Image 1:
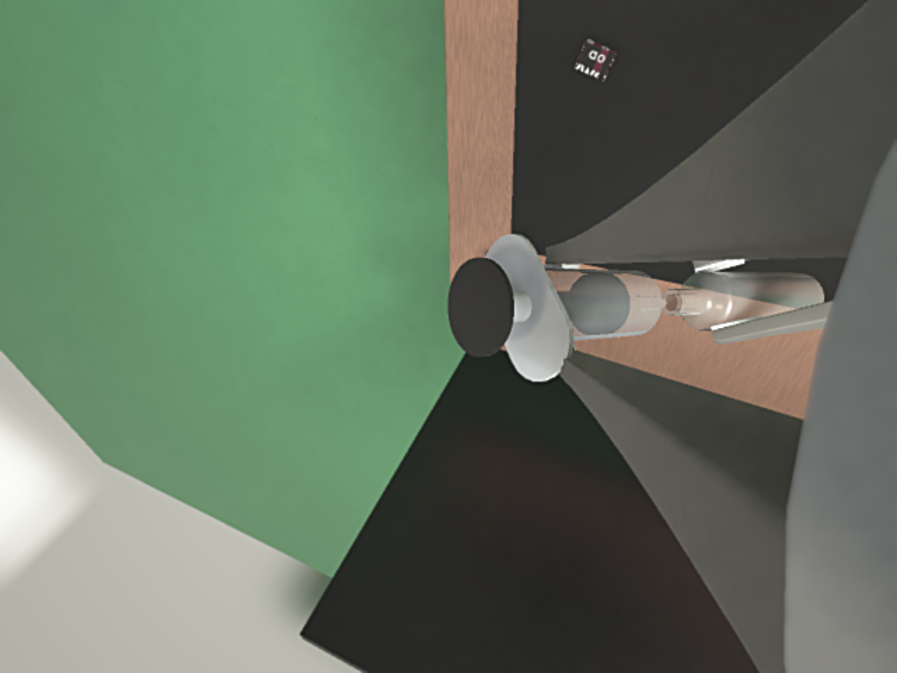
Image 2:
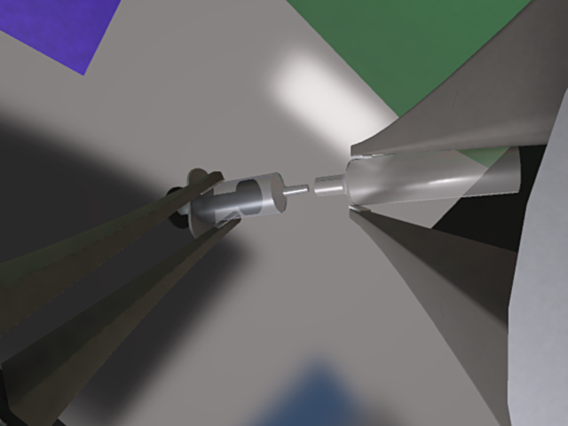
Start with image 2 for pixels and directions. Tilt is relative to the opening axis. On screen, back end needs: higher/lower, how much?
Higher, 2°

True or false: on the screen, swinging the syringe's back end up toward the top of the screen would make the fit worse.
False

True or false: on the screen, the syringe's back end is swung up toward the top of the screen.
False

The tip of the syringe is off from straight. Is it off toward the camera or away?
away
